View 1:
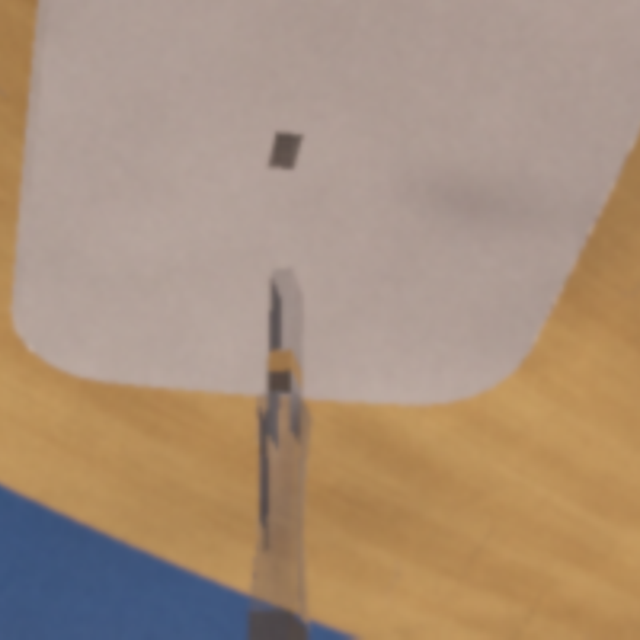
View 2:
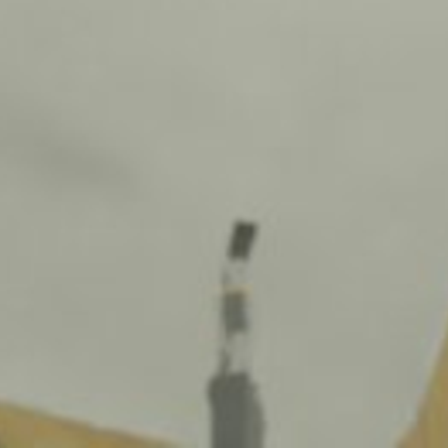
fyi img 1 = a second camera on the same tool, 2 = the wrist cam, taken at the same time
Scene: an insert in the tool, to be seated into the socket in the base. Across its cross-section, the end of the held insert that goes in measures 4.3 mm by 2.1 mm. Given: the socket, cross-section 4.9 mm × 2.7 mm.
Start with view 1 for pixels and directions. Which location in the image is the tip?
[287, 278]

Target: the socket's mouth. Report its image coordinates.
[285, 151]

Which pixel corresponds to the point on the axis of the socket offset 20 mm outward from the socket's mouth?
[295, 310]

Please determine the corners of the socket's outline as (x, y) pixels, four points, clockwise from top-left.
[276, 131], [303, 134], [293, 169], [267, 167]

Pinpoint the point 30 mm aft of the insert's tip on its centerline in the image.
[280, 585]

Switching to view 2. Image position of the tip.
[237, 273]

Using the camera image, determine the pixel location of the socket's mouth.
[242, 240]

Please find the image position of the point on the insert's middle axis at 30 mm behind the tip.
[236, 394]

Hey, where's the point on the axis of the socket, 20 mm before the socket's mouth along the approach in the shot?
[227, 328]

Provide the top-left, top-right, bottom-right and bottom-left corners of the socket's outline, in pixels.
[235, 219], [259, 224], [248, 261], [225, 256]

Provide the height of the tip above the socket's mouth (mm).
13.7 mm

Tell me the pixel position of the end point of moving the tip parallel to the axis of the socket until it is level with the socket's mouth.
[247, 217]

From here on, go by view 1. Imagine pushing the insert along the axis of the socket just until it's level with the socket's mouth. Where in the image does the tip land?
[281, 173]

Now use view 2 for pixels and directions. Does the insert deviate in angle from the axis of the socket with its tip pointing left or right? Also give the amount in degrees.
Left, 2.9 degrees

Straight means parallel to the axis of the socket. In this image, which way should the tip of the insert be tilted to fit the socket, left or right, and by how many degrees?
Right, 2.9 degrees

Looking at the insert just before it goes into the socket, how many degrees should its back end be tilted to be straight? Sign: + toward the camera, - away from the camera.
-8.2°

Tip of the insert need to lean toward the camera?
Yes

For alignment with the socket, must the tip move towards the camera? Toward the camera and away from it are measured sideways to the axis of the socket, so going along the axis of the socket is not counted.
No

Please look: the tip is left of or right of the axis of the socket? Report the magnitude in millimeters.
Right, 0.1 mm

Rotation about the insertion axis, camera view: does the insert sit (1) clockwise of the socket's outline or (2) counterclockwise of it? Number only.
2

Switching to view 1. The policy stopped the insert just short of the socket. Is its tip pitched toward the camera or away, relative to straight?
Its tip is pitched toward the camera.

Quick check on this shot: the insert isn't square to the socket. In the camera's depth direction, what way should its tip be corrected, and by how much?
Away from the camera, 7.7°
